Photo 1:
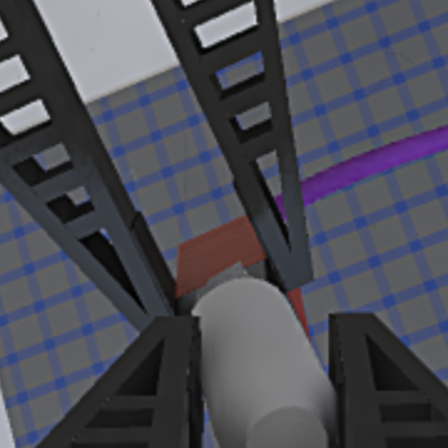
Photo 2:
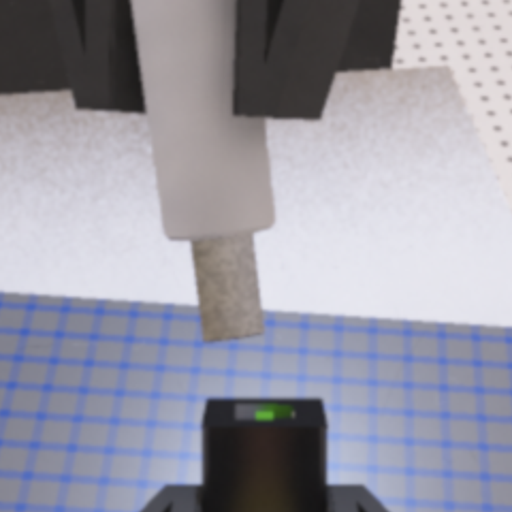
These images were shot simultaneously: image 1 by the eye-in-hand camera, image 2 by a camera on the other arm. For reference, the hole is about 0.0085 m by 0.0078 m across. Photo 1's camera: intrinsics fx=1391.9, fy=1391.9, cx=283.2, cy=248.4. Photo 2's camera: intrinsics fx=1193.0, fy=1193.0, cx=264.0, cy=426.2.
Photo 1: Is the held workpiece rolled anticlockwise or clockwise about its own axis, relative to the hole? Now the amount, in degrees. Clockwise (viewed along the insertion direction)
Anticlockwise, 3.9 degrees
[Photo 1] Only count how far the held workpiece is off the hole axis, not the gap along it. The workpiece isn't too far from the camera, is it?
No, it isn't.
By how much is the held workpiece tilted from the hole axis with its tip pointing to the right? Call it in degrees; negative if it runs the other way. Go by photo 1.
-5.7
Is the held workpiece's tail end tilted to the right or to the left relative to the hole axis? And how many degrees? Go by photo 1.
Right, 5.7 degrees
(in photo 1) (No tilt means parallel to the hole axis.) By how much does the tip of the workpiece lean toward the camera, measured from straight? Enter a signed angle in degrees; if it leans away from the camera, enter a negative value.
-3.5°
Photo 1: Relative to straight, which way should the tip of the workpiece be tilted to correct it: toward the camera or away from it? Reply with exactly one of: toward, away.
toward
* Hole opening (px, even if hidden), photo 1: [246, 359]
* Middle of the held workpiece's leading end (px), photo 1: [230, 299]
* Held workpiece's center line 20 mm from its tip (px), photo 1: [249, 348]
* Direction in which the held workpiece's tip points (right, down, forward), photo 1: [-0.15, -0.26, 0.95]
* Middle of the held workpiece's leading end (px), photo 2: [233, 333]
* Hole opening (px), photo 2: [264, 411]
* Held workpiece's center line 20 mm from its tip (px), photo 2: [211, 163]
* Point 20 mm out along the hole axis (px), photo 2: [264, 260]
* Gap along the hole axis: 12.9 mm
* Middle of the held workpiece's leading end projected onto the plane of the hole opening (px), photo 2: [233, 438]
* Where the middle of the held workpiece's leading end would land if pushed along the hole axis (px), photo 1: [228, 266]
